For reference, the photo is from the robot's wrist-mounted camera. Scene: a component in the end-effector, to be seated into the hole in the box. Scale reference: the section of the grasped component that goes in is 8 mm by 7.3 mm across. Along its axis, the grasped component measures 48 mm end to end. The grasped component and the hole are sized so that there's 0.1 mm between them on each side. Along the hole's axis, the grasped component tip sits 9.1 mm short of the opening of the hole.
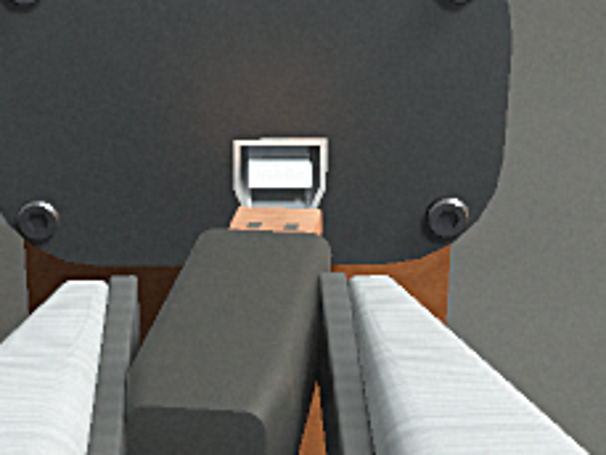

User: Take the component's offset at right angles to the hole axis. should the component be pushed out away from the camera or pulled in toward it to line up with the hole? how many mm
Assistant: pulled in toward the camera, 3 mm
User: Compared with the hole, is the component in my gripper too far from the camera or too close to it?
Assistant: It's too far from the camera.
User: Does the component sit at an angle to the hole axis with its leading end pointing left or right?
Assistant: right
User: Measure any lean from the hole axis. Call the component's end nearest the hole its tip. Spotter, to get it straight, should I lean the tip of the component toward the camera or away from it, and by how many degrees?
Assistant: Toward the camera, 4.4°
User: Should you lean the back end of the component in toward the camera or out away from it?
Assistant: away
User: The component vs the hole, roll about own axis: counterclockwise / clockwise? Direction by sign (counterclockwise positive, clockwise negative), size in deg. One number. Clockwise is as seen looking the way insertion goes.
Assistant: 0.6
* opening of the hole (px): [279, 180]
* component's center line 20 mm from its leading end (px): [251, 318]
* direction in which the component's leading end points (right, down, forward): [0.15, -0.38, 0.91]
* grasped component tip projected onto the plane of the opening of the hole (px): [277, 208]
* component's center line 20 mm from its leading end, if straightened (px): [288, 331]
